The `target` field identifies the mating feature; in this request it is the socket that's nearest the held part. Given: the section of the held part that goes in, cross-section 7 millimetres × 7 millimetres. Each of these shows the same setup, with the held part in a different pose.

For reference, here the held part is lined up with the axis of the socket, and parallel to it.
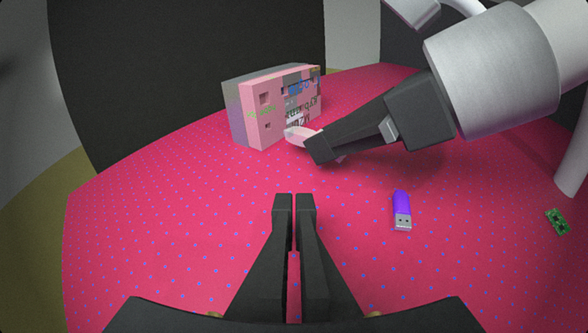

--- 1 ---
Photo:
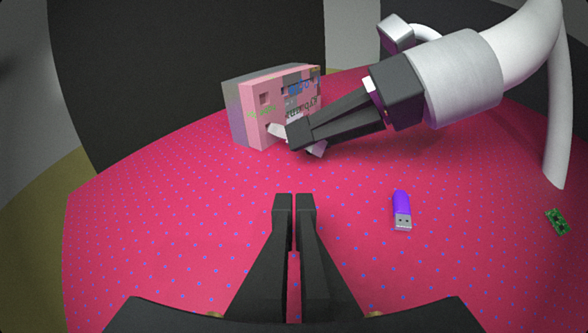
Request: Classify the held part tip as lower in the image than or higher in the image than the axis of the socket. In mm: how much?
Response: lower, 0.6 mm

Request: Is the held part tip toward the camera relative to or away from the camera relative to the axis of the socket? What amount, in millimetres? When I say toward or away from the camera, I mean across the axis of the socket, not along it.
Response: away, 1.3 mm

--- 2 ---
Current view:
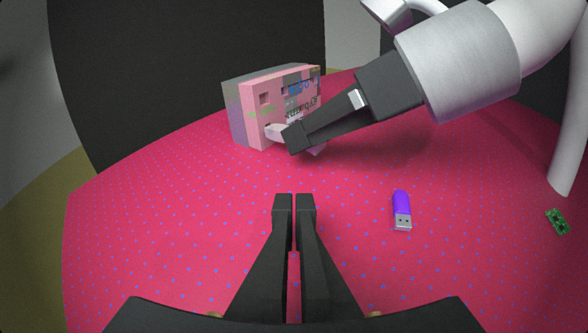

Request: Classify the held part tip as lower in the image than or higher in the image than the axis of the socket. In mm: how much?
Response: lower, 3.3 mm

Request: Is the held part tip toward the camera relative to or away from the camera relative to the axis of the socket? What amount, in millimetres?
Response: toward, 5.3 mm

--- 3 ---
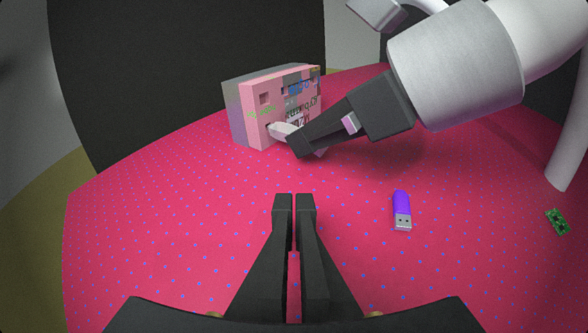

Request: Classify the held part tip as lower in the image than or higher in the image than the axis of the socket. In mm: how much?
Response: lower, 0.2 mm

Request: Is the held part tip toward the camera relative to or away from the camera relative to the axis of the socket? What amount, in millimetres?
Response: away, 0.2 mm

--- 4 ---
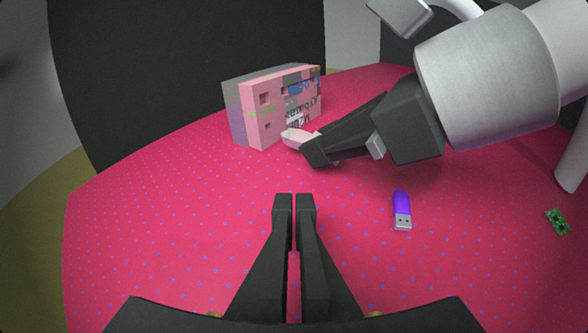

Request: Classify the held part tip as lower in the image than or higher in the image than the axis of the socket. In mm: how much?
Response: lower, 3.5 mm

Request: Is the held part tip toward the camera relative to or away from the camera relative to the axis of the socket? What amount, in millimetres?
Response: away, 2.0 mm

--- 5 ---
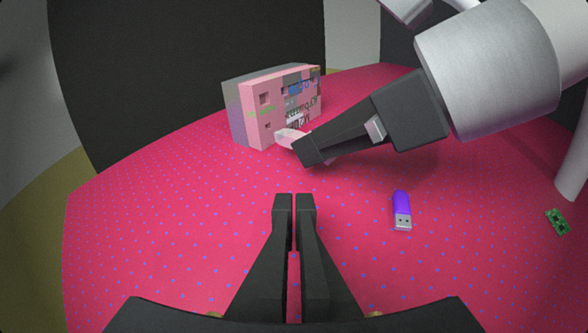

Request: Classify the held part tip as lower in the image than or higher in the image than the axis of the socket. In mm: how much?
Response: lower, 4.9 mm

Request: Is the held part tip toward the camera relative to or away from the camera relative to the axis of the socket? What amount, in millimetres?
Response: toward, 7.5 mm

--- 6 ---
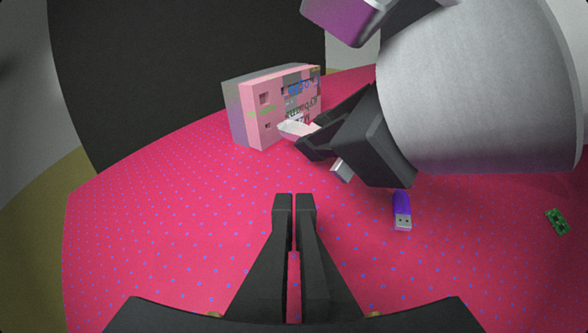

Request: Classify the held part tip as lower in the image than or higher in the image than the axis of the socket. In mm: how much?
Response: higher, 3.4 mm

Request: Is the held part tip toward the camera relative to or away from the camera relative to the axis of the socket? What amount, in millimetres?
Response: toward, 2.6 mm

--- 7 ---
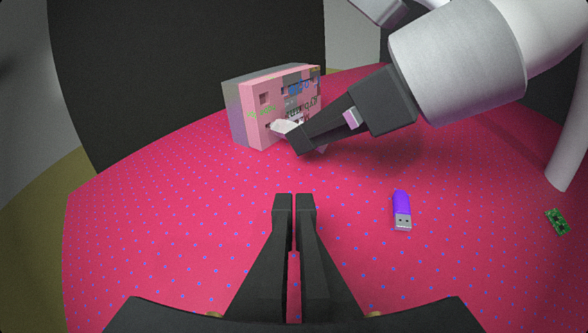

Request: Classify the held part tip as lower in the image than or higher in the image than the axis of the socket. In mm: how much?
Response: higher, 2.3 mm

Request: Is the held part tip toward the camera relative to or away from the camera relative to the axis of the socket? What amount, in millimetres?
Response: away, 3.1 mm
